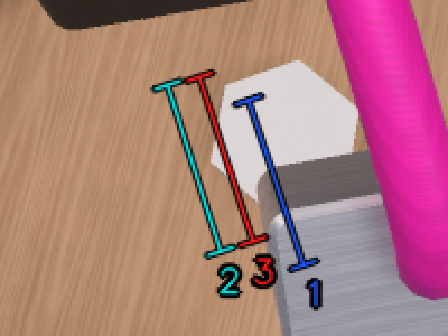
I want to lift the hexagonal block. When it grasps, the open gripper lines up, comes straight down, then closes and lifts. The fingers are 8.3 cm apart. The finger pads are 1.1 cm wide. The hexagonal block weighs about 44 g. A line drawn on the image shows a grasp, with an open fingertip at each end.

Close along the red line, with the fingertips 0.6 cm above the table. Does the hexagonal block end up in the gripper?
No.
